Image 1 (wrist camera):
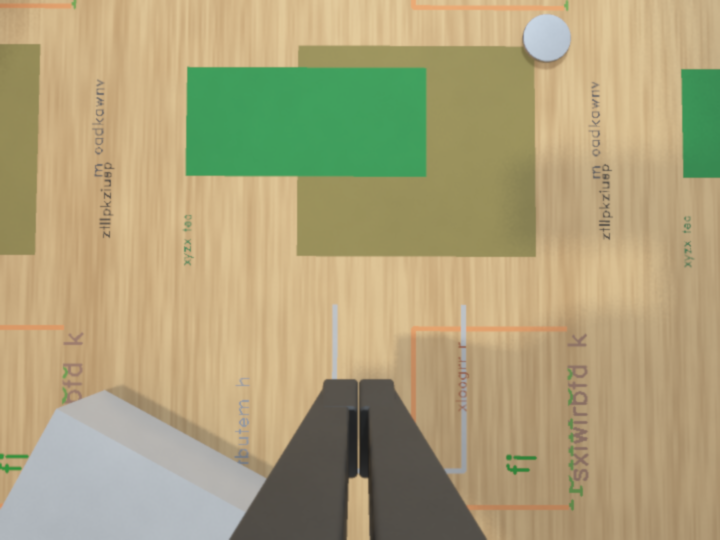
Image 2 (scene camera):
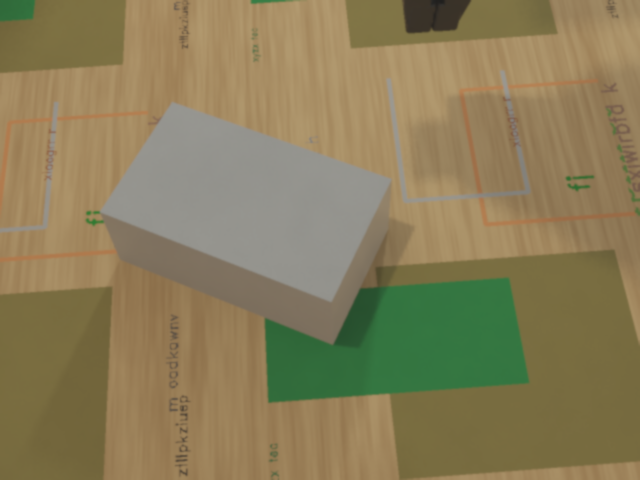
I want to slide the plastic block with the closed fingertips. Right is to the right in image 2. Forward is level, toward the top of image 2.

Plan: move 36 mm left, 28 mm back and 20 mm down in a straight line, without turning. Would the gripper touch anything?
No
